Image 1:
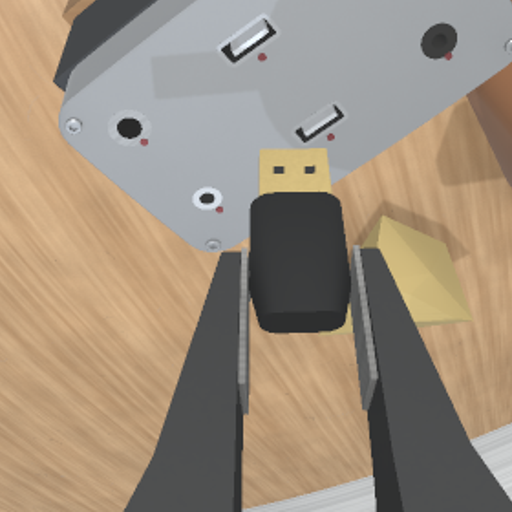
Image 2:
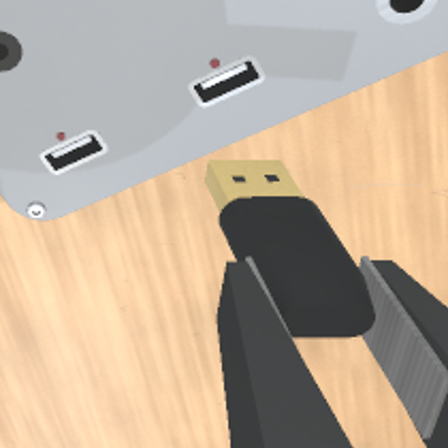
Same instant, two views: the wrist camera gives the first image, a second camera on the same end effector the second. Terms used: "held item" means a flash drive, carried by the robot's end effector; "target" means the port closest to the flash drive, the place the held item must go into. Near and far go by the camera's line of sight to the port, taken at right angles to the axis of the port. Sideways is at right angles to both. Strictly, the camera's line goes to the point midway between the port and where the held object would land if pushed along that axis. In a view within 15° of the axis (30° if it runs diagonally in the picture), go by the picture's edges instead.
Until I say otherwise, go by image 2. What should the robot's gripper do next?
Swing the flash drive's back end 9 degrees left, pivoting on its leading end. Turn it 35 degrees counterclockwise, as seen from its back end. Shift the flash drive 1.3 mm right and 6.3 mm to the far side. Then push it straight in.

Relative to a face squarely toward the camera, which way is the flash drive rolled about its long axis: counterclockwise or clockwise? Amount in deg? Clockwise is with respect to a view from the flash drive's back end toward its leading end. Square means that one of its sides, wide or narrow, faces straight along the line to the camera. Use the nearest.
Clockwise, 32 degrees
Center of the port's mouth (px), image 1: (248, 41)
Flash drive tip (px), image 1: (292, 157)
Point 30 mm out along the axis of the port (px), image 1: (267, 113)
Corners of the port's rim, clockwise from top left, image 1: (220, 49), (264, 17), (276, 32), (233, 64)
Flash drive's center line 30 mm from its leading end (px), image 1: (300, 295)
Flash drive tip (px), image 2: (242, 170)
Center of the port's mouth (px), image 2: (226, 81)
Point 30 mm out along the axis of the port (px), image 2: (250, 172)
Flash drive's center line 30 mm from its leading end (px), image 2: (313, 296)
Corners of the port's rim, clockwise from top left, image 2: (192, 86), (249, 59), (260, 77), (203, 103)
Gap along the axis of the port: 37.0 mm
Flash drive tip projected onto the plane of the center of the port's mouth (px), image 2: (213, 58)
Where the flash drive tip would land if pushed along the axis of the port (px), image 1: (264, 60)

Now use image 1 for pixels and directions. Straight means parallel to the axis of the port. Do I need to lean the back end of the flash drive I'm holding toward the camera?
Yes.

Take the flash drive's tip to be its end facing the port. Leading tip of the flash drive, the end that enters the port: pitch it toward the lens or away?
Away
